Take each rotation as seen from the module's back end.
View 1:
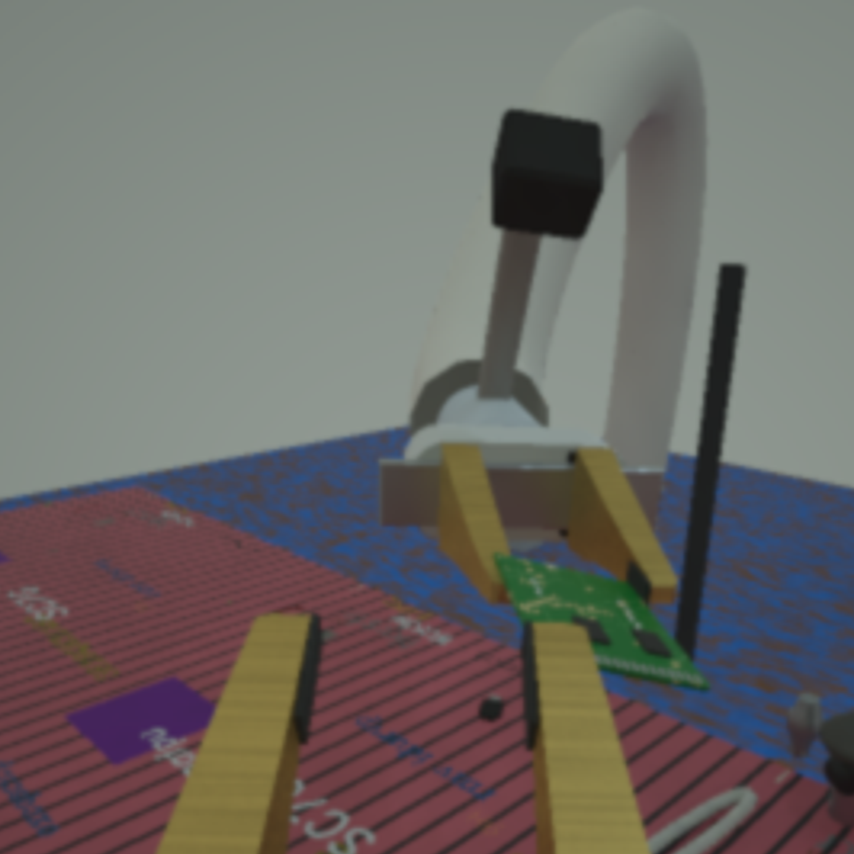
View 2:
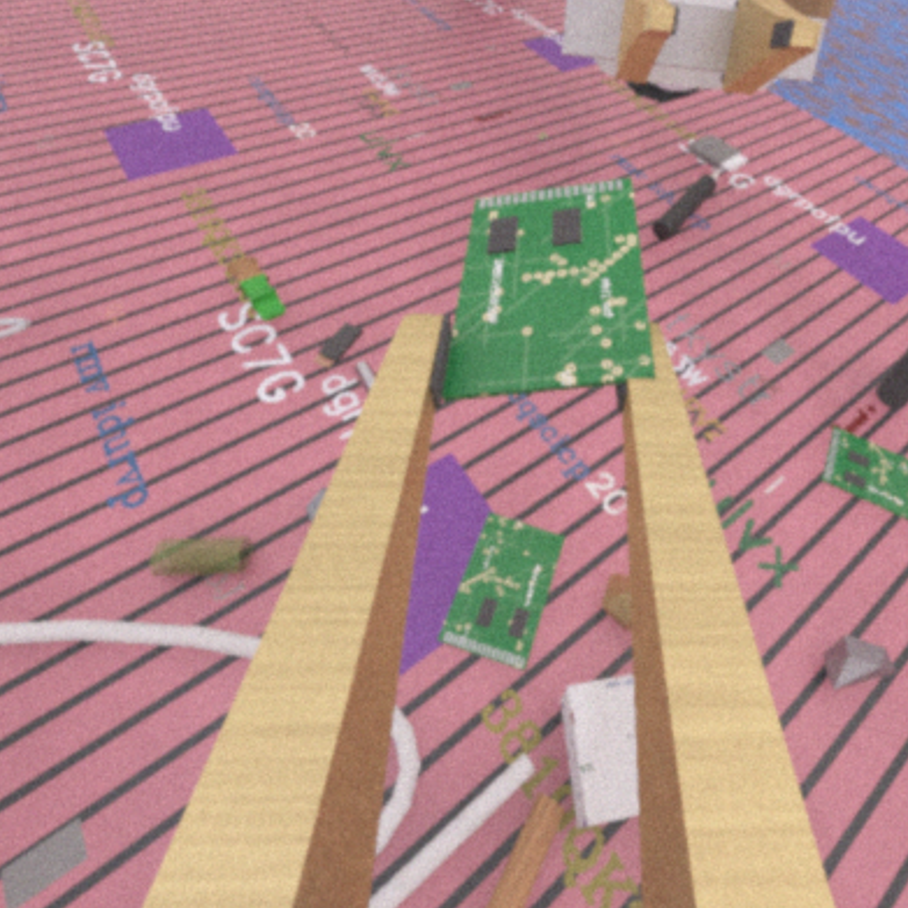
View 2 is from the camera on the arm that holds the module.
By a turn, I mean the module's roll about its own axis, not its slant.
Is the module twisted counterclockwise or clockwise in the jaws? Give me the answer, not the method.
Counterclockwise

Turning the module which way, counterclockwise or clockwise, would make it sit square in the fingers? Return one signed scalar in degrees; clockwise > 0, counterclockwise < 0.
+12
